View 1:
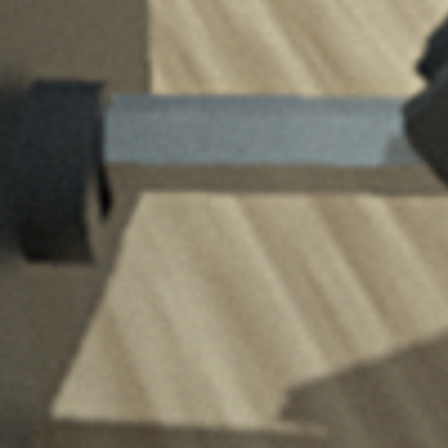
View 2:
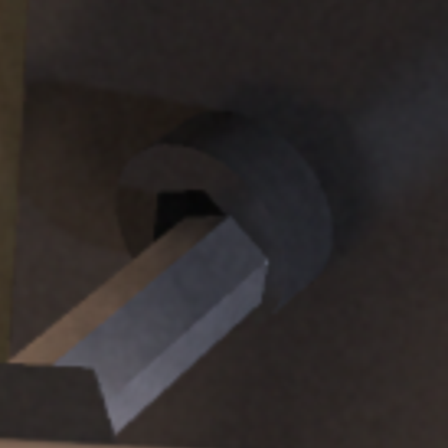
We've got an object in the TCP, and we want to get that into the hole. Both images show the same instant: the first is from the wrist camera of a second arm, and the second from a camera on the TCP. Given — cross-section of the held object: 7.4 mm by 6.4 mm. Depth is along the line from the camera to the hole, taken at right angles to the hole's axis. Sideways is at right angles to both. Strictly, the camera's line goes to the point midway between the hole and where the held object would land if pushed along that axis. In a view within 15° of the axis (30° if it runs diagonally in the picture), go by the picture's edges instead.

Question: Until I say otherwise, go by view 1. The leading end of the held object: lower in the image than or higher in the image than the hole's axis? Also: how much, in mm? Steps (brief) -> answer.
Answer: Tip at (108, 142), hole at (106, 174)
Gap along the axis ≈ 0.3 mm
Pushed straight in, it lands at (105, 142)
Its miss has a component of 31.1 px toward the top of the picture
Scale that way ≈ 13.37 px/mm
Offset = 31.1 / 13.37 = 2.3 mm
Answer: higher, 2.3 mm
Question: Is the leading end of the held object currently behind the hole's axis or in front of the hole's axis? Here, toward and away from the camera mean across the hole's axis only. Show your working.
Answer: View 1: tip at (108, 142), hole at (106, 174)
View 2: tip at (226, 256), hole at (197, 238)
Let g be the gap along the axis, d the offset away from view 1's camera, and s the offset downward in view 1
s ≈ -2.3 mm
In view 1 it looks 0.0 mm out along the axis: 0.98 g + 0.2 d = 0.0
In view 2 it looks -0.8 mm out along the axis: 0.74 g + 0.66 d + 0.11 s = -0.8
Solving: g = 0.2 mm, d = -1.1 mm
Answer: in front
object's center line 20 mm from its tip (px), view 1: (372, 145)
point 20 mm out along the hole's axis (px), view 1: (370, 186)
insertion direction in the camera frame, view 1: [-0.98, -0.01, 0.22]
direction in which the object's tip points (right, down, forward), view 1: [-0.97, 0.02, 0.23]
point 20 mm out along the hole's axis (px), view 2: (6, 383)
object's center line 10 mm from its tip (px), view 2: (141, 329)
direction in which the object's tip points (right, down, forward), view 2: [0.67, -0.39, 0.63]
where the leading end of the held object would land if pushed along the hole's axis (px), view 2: (229, 254)
